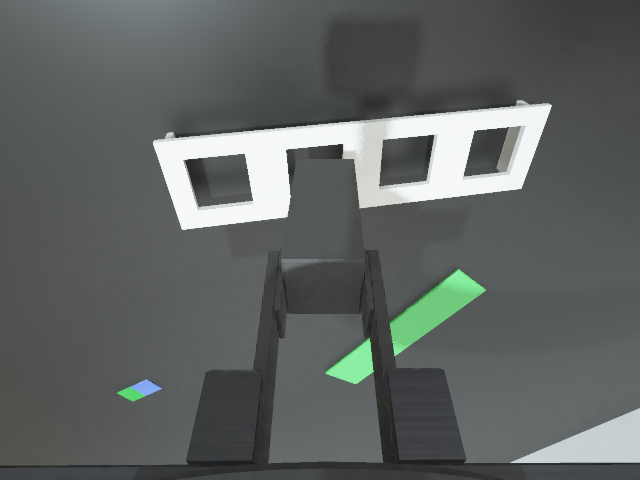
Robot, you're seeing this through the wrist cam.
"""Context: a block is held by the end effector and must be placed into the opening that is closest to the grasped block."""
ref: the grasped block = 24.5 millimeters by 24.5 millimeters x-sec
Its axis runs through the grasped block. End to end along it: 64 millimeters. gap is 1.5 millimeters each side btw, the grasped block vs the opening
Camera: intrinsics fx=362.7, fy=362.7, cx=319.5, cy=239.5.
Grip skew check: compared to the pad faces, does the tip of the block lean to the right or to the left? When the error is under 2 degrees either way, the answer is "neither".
neither
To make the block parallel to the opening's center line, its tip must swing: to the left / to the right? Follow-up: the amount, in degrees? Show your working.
Tip at x=325, y=183
50 mm back along its center line: x=323, y=258
If it were straight, that would be at x=351, y=255
The difference has a component of 26.7 px to the left
At about 2.94 px/mm, that's 26.7 / 2.94 = 9.1 mm
Its rear end leans asin(9.1 / 50) = 10° that way, so its tip points to the right
Final answer: Left, 10 degrees
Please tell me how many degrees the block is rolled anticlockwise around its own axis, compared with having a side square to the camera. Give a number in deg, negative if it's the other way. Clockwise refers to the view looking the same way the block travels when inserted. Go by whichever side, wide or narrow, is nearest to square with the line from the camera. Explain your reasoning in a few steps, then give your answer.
Across its tip, its midline runs from x=299, y=183 to x=351, y=183
Square to the camera, that would run from x=299, y=182 to x=351, y=183
So it's rolled about 1° anticlockwise
Final answer: +1
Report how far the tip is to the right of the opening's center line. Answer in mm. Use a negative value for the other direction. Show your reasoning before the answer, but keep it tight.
Tip at x=325, y=183, opening at x=316, y=172
Gap along the axis ≈ 16.8 mm
Pushed straight in, it lands at x=319, y=166
Its miss has a component of 4.8 px to the right
Scale that way ≈ 2.07 px/mm
Offset = 4.8 / 2.07 = 2.3 mm
Final answer: +2.3
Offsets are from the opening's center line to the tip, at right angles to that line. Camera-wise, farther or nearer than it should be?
Nearer
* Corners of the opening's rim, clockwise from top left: x=285, y=149, x=344, y=143, x=343, y=193, x=290, y=200
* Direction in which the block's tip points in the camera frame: [0.02, -0.63, 0.77]
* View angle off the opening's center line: 29 degrees
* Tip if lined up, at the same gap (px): x=322, y=190
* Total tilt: 11 degrees
